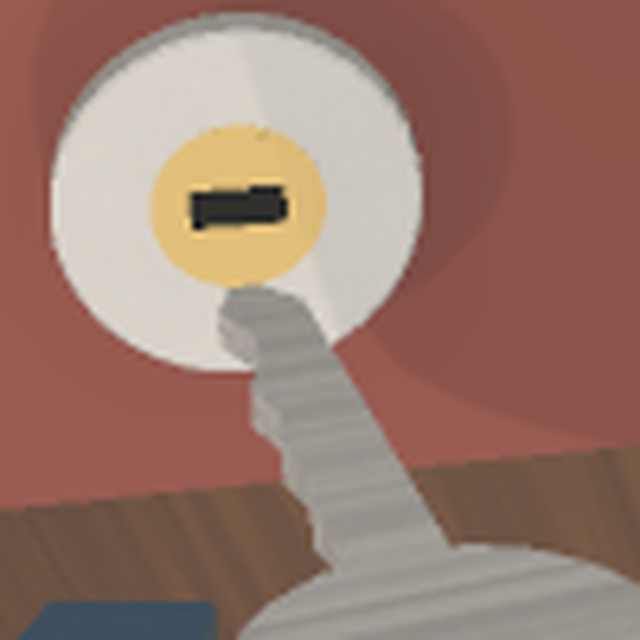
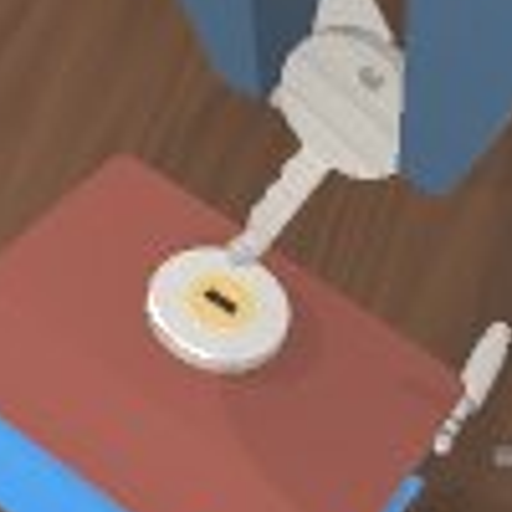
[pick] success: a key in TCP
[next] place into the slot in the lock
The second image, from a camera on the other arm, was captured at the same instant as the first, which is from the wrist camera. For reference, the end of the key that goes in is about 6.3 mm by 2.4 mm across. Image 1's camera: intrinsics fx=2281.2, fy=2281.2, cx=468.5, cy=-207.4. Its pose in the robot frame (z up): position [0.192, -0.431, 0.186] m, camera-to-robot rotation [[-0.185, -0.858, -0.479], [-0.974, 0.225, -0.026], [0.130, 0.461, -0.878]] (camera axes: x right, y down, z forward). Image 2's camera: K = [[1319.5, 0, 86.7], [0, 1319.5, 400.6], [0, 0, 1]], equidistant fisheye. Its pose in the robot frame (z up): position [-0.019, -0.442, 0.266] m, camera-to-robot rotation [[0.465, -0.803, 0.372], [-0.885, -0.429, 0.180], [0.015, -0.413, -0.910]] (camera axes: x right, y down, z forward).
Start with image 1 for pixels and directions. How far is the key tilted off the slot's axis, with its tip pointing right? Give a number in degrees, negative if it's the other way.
-12
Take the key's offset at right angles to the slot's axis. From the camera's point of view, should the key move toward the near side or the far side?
Toward the near side.
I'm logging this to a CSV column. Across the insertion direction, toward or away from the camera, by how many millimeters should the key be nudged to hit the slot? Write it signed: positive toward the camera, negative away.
1
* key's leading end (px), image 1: (244, 303)
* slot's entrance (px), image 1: (238, 206)
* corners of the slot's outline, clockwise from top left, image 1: (188, 192), (285, 183), (287, 221), (191, 230)
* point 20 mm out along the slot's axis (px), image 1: (247, 347)
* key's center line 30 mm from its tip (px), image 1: (379, 554)
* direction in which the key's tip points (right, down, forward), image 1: [-0.33, -0.23, 0.92]
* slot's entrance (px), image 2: (221, 301)
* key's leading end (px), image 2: (235, 258)
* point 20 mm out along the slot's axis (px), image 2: (247, 228)
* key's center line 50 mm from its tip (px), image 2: (371, 80)
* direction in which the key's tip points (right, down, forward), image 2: [-0.31, 0.43, 0.85]
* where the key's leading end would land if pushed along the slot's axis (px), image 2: (218, 303)
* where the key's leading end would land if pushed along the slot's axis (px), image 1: (238, 217)
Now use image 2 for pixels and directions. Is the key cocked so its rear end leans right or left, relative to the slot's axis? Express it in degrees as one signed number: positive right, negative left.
11
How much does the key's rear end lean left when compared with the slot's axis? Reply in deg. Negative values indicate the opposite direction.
-11
